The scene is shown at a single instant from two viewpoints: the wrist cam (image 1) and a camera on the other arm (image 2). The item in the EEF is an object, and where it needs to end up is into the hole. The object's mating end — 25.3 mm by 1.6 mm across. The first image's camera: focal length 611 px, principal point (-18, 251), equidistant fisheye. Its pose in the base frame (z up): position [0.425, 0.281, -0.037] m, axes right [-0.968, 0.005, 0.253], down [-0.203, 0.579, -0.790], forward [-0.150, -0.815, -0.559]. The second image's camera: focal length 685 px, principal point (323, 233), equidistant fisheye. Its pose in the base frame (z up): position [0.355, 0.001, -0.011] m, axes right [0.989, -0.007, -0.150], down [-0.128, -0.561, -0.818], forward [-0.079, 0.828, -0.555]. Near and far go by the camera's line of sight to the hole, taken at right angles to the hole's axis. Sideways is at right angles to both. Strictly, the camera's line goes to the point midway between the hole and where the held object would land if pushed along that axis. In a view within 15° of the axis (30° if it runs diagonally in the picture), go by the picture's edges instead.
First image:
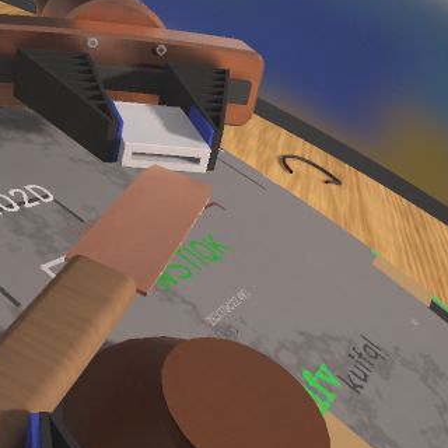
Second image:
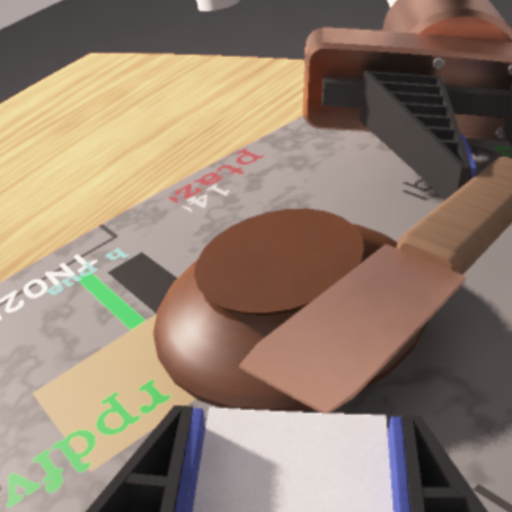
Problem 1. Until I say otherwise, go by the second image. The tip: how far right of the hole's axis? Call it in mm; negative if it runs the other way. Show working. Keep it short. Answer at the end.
Tip at (280, 389), hole at (296, 427)
Gap along the axis ≈ 10.9 mm
Pushed straight in, it lands at (278, 429)
Its miss has a component of 18.3 px left
Scale that way ≈ 5.13 px/mm
Offset = 18.3 / 5.13 = 3.6 mm
Answer: -3.6
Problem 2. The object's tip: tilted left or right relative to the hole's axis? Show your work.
Tip at (280, 389)
50 mm back along its center line: (398, 286)
If it were straight, that would be at (290, 249)
The difference has a component of 108.1 px right
At about 3.83 px/mm, that's 108.1 / 3.83 = 28.2 mm
Its tail end leans asin(28.2 / 50) = 34° that way, so its tip points left
Answer: left
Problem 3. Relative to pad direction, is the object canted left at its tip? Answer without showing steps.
yes
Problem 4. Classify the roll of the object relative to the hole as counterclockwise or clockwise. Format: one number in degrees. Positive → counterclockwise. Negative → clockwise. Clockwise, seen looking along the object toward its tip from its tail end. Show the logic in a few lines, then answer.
Across its tip, its midline runs from (239, 367) to (325, 413)
Matched to the hole, that would run from (239, 367) to (325, 413)
So it's rolled about 0°
Answer: 0
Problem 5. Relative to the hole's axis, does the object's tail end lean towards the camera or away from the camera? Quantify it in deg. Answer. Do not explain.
5° away
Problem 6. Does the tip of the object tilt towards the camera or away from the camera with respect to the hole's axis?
towards
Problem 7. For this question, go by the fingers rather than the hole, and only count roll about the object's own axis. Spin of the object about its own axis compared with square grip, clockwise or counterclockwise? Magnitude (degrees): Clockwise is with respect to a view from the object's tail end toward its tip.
2° counterclockwise
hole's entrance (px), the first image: (166, 158)
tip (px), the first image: (182, 175)
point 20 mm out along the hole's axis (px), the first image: (181, 185)
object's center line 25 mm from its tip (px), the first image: (158, 208)
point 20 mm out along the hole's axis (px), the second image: (299, 356)
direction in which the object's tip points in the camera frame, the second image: [-0.56, 0.37, -0.74]
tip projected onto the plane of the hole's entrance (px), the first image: (174, 161)
